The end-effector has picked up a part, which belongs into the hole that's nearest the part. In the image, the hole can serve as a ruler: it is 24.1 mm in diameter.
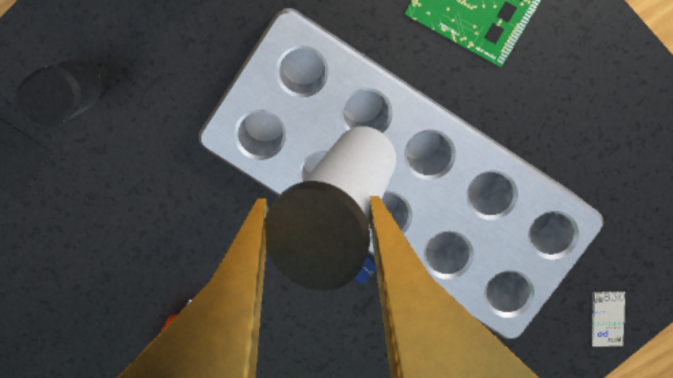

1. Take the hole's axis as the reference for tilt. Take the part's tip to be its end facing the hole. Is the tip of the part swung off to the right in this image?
Yes.

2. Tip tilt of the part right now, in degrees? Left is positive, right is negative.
-17.8°

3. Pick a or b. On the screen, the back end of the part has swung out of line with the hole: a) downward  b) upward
a

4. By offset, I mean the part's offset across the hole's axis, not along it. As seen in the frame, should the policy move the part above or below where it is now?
Below

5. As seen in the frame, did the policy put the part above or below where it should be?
Above

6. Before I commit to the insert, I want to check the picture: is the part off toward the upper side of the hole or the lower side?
It's off toward the upper side in the picture.

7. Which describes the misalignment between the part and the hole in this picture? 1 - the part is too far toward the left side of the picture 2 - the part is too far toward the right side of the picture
1

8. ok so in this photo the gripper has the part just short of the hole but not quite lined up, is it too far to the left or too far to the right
too far to the left

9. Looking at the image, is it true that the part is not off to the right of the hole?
Yes
